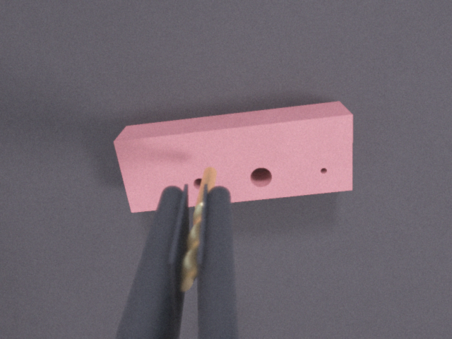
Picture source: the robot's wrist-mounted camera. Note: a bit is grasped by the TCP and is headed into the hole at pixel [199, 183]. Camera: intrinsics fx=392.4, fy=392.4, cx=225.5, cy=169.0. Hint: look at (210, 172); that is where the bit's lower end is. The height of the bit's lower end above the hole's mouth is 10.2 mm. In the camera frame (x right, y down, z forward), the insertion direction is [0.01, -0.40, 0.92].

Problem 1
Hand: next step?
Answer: Swing the bit's rear end 2° right and 3° to the near side, pivoting on its leading end. Move the bit 0.32 cm left and 1.02 cm to the far side. Then slide it straight in.
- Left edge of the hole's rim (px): (193, 183)
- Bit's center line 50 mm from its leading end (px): (190, 268)
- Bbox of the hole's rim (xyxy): [193, 178, 205, 189]
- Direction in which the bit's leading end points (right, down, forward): [0.06, -0.44, 0.89]
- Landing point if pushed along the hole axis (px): (211, 160)
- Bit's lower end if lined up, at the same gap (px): (197, 196)
